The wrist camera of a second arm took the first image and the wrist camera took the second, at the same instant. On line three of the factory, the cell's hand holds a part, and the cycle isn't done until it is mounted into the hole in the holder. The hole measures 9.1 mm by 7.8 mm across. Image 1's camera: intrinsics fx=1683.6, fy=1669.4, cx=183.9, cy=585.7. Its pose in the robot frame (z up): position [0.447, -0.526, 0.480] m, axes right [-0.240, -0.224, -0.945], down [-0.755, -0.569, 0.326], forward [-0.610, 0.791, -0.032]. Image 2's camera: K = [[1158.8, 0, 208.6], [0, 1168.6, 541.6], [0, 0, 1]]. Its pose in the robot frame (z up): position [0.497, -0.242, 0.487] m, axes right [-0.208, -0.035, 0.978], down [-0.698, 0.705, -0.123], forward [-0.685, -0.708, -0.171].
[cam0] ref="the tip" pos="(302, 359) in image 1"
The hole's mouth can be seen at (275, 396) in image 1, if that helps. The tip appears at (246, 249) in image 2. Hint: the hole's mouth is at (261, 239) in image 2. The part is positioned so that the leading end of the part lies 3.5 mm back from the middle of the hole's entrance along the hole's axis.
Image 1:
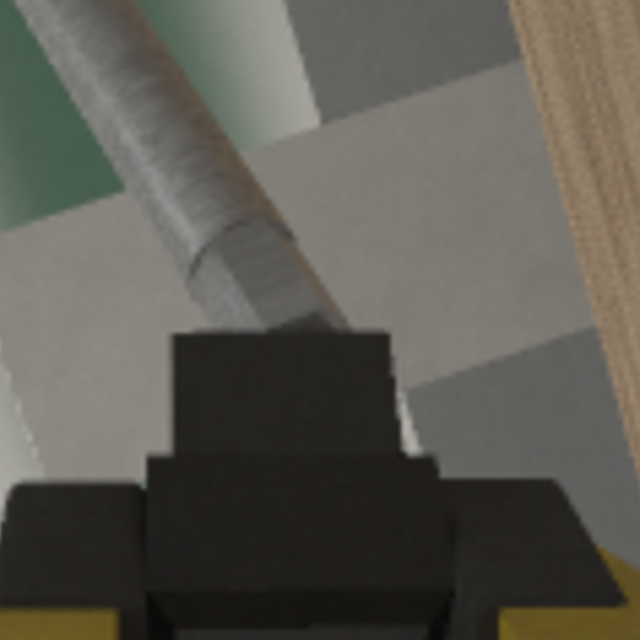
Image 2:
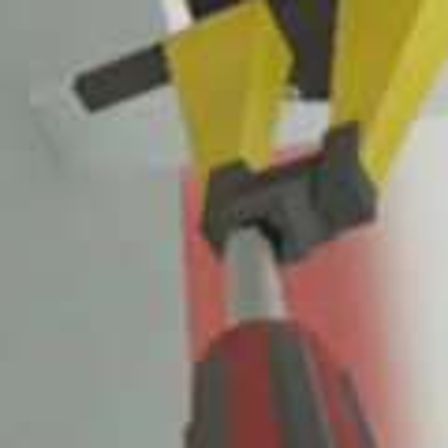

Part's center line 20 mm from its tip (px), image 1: (188, 180)
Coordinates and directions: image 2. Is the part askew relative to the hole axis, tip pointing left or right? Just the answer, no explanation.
Left
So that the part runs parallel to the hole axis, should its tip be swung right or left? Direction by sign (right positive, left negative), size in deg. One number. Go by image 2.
19
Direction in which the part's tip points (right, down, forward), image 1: [0.38, 0.74, -0.55]
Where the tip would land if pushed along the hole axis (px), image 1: (305, 396)
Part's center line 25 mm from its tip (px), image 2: (251, 281)
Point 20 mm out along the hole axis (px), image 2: (227, 281)
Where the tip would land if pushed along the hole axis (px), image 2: (252, 242)
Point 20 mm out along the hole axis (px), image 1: (262, 204)
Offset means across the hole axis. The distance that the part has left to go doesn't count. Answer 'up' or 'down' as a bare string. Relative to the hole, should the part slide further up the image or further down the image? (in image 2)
up
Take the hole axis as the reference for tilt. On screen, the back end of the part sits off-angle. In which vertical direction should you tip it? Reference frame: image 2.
Down
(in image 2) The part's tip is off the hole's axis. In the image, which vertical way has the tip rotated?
Down
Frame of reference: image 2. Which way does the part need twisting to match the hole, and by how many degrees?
Counterclockwise, 9°
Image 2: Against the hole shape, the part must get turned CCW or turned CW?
CCW
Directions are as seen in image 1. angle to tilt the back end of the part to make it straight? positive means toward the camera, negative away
-4°
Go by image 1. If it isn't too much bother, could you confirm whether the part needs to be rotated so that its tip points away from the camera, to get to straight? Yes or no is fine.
No
